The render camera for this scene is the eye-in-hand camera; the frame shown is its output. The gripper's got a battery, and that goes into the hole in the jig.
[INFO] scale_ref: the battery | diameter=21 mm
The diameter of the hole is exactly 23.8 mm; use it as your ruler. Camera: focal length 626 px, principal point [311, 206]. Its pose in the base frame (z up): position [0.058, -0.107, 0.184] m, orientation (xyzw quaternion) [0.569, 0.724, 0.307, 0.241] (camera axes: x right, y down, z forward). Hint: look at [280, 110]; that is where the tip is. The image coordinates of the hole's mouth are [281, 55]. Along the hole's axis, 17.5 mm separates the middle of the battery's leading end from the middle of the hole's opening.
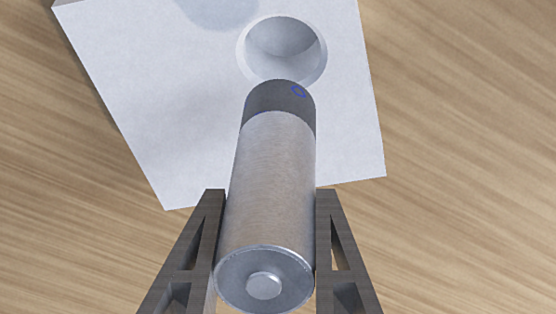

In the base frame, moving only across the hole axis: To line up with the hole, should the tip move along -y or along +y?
-y
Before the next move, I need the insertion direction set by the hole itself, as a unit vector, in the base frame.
[0.00, 0.00, -1.00]
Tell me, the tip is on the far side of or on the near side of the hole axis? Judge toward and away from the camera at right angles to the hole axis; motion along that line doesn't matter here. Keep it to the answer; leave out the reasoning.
Far side
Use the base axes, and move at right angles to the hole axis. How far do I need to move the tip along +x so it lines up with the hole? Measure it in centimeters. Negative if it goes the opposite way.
-0.74
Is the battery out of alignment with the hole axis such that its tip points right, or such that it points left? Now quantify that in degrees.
Right, 1°
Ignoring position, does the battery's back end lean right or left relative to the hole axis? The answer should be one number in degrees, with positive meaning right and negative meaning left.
-1
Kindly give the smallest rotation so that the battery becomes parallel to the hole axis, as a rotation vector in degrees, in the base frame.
[-2, 7, 0]
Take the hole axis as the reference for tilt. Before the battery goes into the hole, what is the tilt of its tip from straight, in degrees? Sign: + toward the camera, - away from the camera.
-7°
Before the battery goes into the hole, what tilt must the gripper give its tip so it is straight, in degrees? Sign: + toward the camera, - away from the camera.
+7°
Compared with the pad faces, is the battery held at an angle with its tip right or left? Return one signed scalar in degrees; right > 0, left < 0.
0
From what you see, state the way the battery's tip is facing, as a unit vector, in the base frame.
[0.12, 0.04, -0.99]
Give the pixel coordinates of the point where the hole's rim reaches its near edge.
[283, 19]
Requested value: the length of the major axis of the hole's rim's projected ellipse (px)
79 px
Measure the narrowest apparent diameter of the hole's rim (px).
68 px
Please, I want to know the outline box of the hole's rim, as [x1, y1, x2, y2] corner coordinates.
[242, 19, 321, 87]
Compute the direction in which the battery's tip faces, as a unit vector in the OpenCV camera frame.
[0.01, -0.62, 0.78]
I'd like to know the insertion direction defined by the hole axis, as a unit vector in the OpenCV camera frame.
[0.00, -0.72, 0.70]
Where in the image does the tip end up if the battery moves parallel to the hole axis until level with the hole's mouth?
[282, 76]
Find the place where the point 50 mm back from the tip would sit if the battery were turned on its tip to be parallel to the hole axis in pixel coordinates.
[272, 240]
